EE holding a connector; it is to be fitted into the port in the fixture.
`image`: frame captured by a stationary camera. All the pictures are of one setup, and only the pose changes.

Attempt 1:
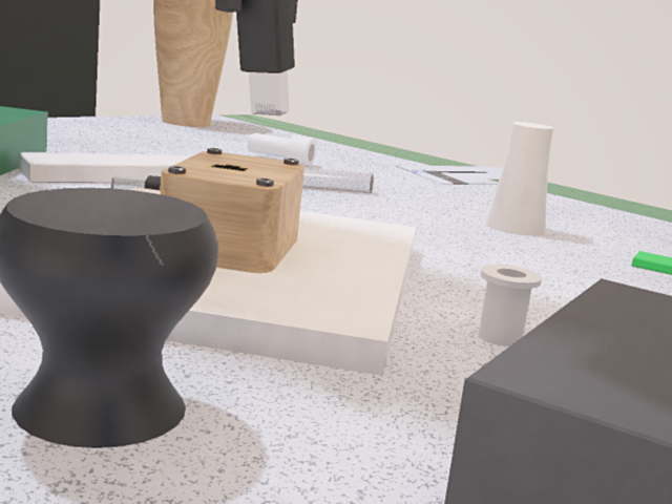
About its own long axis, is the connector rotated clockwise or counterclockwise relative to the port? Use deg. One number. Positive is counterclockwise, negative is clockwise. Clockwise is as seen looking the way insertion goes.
-15
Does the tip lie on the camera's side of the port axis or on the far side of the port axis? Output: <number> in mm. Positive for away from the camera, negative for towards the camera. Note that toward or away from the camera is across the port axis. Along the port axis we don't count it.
5.2
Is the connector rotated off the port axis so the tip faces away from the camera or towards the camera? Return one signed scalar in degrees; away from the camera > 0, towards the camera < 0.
5

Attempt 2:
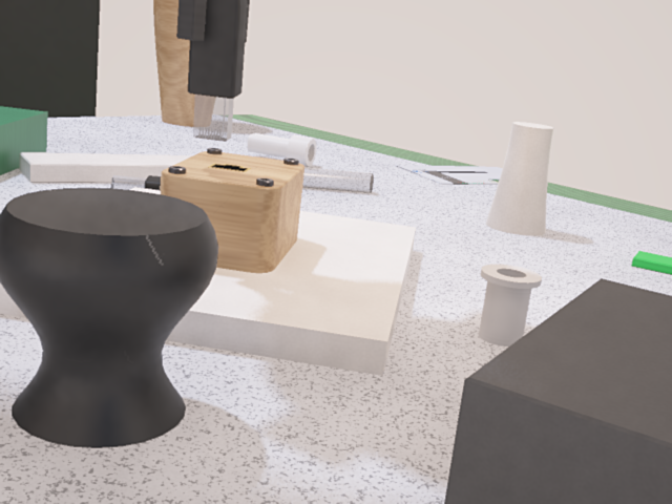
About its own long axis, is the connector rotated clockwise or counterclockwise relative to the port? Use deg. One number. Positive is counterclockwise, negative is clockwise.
1
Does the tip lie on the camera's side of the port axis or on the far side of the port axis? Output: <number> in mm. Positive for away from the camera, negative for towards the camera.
-3.4
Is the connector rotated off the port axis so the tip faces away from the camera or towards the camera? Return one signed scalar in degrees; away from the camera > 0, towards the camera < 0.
3

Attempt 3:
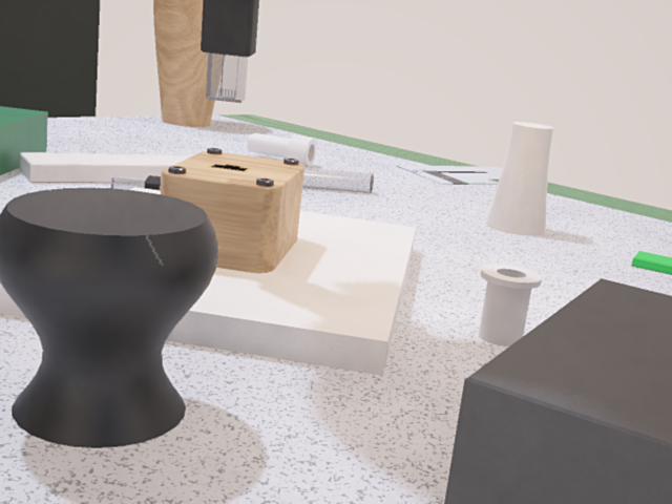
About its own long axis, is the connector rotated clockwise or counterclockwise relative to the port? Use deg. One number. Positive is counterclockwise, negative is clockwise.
4
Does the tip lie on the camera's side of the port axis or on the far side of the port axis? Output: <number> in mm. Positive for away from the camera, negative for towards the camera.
-13.3
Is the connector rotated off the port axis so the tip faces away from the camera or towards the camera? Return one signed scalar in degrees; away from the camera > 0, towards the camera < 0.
3

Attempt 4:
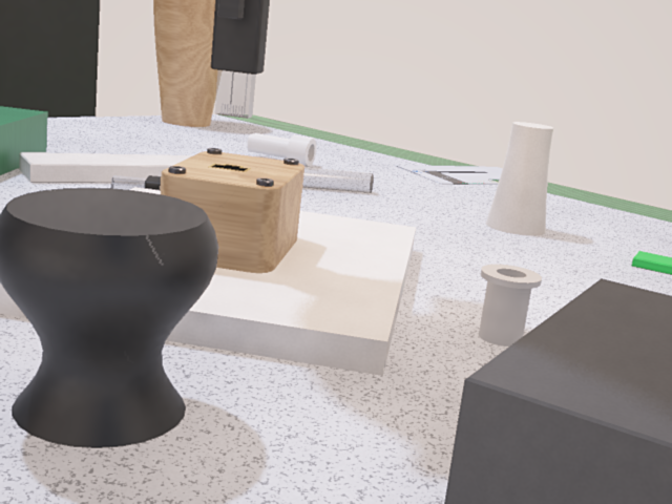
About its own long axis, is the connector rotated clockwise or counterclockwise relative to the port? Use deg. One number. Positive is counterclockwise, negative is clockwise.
0
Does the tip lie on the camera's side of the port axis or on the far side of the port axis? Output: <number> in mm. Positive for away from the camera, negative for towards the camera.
0.0
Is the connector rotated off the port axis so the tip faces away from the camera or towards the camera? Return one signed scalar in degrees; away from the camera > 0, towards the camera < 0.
0
